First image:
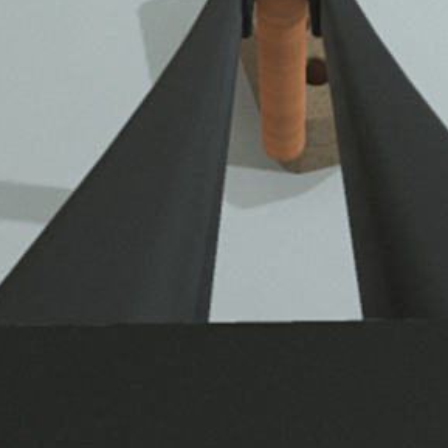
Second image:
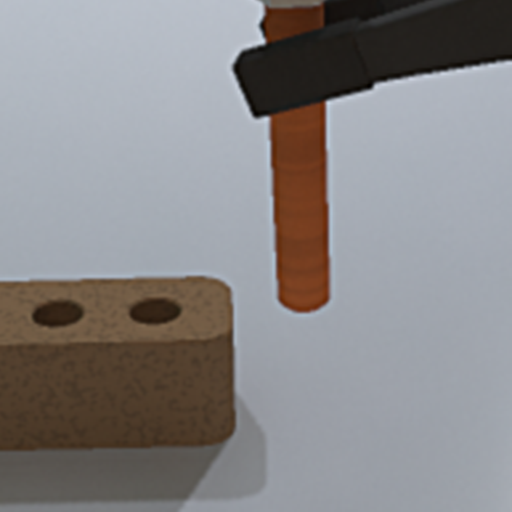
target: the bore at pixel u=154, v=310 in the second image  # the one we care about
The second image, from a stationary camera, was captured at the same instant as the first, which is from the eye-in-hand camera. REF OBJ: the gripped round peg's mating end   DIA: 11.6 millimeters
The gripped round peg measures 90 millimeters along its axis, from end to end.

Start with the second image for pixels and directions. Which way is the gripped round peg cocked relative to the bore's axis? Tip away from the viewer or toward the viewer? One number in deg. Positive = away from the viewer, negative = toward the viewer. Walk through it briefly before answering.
Tip at x=304, y=301
50 mm back along its center line: x=296, y=98
If it were straight, that would be at x=304, y=88
The difference has a component of 8.7 px toward the viewer
At about 1.83 px/mm, that's 8.7 / 1.83 = 4.8 mm
Its upper end leans asin(4.8 / 50) = 6° that way, so its tip points away from the viewer
=> 6
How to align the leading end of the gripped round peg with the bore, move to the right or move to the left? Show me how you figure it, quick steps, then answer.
Tip at x=304, y=301, bore at x=154, y=310
Gap along the axis ≈ 15.1 mm
Pushed straight in, it lands at x=303, y=359
Its miss has a component of 147.9 px to the right
Scale that way ≈ 4.33 px/mm
Offset = 147.9 / 4.33 = 34.2 mm
=> left
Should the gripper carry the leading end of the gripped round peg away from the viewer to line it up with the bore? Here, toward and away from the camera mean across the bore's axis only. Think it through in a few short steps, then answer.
The second image: tip at x=304, y=301, bore at x=154, y=310
The first image: tip at x=283, y=144, bore at x=314, y=70
Let g be the gap along the axis, d the offset away from the second image's camera, and s the offset to the right in the second image
s ≈ 34.2 mm
In the second image it looks 0.5 mm out along the axis: 0.87 g + 0.49 d - 0.03 s = 0.5
In the first image it looks -4.8 mm across the axis (right is positive): 0.88 d + 0.48 s = -4.8
Solving: g = 15.3 mm, d = -24.1 mm
=> yes
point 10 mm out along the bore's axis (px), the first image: x=318, y=50
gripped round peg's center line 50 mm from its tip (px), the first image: x=281, y=10
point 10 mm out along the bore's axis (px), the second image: x=153, y=273
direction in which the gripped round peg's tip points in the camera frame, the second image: [0.07, 0.84, 0.54]
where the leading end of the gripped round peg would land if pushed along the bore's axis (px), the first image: x=278, y=176
